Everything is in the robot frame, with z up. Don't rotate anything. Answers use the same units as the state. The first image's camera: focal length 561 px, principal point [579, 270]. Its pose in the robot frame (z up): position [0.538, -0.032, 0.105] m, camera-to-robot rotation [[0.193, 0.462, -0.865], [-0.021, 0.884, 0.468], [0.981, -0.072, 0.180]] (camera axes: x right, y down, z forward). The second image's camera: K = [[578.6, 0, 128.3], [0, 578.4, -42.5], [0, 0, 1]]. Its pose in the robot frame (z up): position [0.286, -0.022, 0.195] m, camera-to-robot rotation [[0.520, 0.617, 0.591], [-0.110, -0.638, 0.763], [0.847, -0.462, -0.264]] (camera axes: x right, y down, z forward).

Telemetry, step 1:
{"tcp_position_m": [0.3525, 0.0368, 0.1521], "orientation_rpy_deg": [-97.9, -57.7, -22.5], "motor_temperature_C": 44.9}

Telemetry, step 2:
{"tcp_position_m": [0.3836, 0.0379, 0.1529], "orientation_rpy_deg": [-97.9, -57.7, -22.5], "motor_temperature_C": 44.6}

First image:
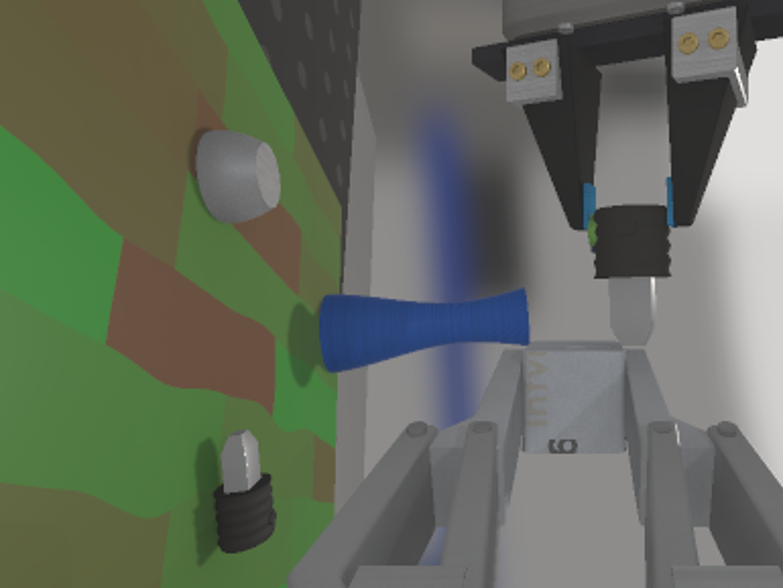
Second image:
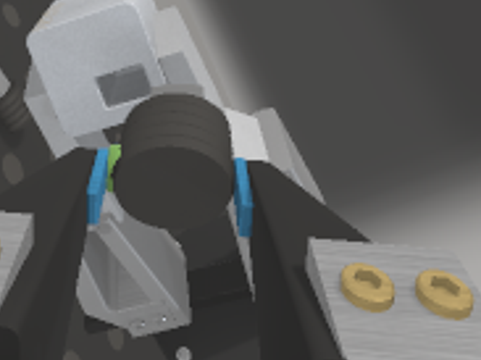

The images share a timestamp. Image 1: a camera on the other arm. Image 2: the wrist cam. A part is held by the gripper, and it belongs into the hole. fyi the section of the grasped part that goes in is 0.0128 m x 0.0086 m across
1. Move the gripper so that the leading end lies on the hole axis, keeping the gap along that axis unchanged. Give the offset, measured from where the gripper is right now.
[-0.0071, 0.0029, -0.0123]

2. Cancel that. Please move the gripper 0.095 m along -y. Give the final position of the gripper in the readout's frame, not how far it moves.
[0.3836, -0.0571, 0.1529]
